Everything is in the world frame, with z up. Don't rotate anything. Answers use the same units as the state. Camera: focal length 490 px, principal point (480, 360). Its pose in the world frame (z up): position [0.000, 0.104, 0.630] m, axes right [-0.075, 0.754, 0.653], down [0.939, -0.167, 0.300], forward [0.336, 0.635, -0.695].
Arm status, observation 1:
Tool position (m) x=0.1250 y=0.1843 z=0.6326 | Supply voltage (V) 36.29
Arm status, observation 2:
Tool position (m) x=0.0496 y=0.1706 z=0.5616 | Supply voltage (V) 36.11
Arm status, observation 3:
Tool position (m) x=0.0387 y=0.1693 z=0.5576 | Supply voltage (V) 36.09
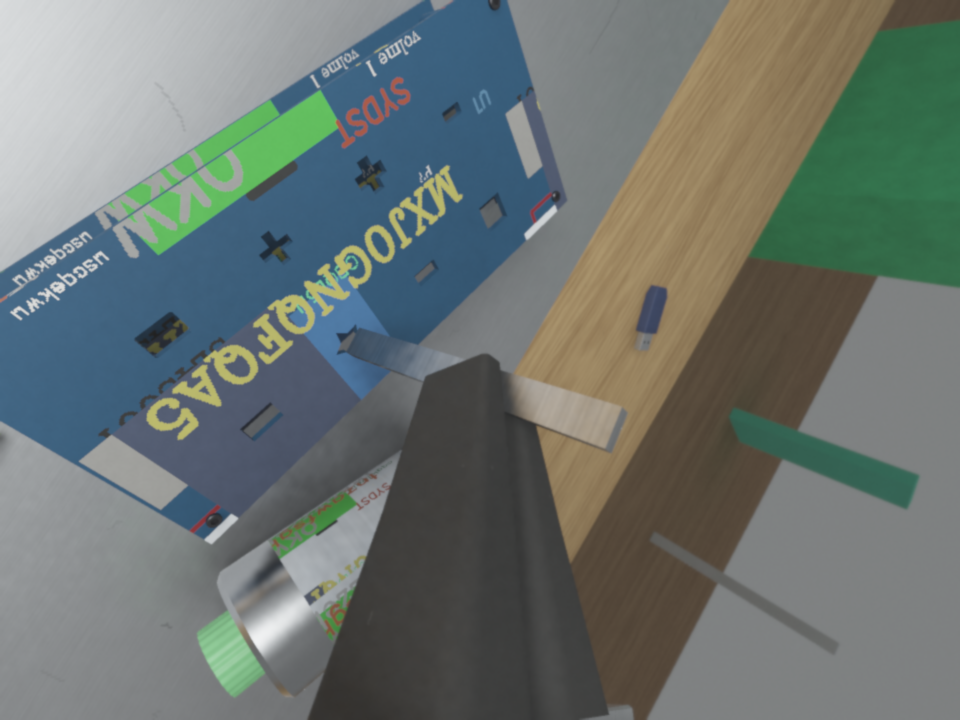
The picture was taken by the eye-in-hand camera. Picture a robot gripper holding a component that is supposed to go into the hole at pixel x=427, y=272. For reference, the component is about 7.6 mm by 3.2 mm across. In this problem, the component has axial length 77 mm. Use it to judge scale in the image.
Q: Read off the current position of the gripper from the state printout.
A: x=0.0387 y=0.1693 z=0.5576
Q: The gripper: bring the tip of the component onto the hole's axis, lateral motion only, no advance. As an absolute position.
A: x=0.0239 y=0.2006 z=0.5576
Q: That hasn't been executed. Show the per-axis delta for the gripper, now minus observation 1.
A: x=-0.0863 y=-0.0150 z=-0.0750
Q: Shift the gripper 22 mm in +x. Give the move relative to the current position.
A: x=0.0220 y=0.0000 z=0.0000
